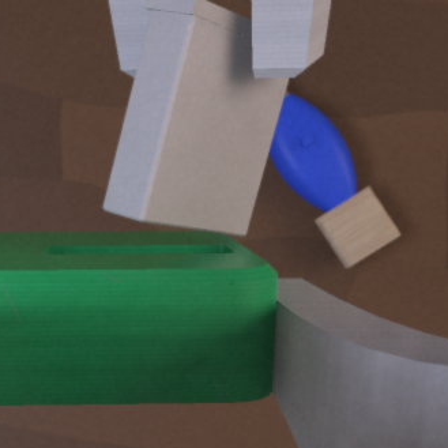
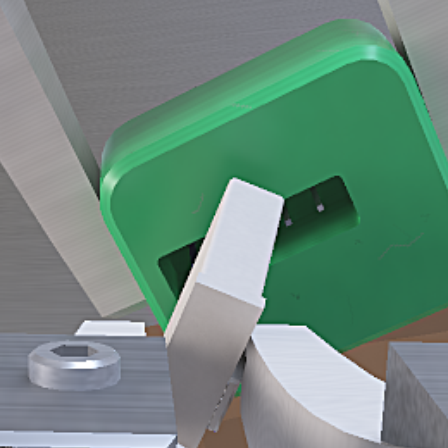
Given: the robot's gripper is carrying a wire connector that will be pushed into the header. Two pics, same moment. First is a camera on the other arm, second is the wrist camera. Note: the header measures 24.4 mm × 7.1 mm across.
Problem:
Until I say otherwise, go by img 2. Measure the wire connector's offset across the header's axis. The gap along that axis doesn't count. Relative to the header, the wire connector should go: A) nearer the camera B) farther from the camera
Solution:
A
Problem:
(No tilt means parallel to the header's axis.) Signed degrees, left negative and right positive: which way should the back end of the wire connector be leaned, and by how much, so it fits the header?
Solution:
+13°
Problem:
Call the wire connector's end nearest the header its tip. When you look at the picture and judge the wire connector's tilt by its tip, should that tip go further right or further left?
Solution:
The tip should go further left.
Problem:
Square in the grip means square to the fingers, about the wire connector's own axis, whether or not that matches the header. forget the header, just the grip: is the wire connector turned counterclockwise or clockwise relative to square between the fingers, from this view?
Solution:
clockwise
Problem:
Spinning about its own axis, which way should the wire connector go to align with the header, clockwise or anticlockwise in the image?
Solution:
It should go clockwise.
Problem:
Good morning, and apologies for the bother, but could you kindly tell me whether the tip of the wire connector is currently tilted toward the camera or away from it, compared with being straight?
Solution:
Toward
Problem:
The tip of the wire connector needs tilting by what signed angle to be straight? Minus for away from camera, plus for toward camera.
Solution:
-4°
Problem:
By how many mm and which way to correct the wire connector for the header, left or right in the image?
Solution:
4.9 mm right
